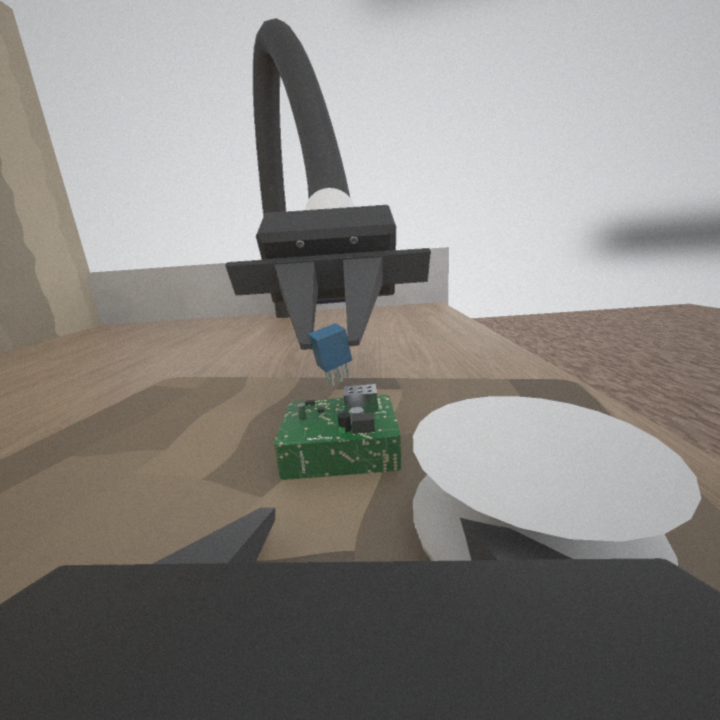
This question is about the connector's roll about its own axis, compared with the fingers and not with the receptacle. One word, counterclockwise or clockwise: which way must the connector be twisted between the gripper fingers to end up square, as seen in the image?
clockwise
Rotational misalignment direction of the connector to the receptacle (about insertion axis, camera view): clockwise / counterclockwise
counterclockwise
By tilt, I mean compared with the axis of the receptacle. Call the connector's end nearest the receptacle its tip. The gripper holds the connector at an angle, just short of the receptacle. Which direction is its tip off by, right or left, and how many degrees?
Right, 8 degrees
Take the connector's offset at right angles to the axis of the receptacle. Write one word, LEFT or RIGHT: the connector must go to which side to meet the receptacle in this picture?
RIGHT
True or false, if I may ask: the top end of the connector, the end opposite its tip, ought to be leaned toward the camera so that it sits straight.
False
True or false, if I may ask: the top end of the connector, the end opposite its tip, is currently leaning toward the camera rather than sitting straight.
True
